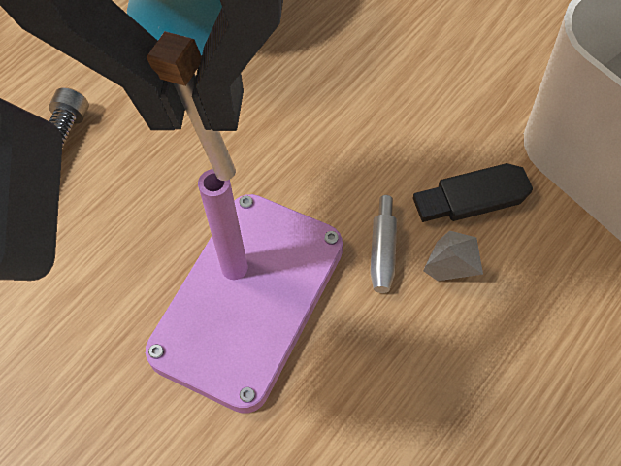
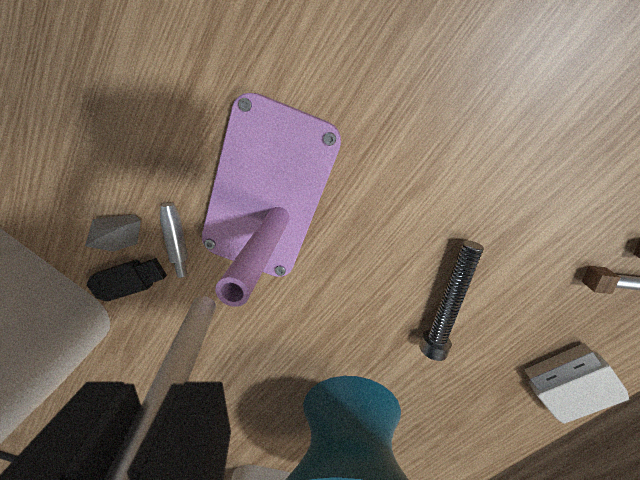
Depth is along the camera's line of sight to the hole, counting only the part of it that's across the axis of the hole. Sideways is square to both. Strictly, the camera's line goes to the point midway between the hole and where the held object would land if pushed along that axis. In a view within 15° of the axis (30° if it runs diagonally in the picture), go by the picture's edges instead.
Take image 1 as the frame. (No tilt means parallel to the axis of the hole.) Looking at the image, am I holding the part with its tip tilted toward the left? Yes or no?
No
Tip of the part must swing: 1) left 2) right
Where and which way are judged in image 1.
1
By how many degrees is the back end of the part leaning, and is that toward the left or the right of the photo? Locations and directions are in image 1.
7°, toward the left.
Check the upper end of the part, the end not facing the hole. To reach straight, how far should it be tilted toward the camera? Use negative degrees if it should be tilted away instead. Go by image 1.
5°
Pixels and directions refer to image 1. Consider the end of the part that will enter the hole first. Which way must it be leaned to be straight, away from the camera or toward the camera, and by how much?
Away from the camera, 5°
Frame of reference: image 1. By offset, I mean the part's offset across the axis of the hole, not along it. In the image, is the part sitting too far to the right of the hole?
Yes
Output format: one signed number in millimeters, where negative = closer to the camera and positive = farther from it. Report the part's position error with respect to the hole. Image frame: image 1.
-2.4
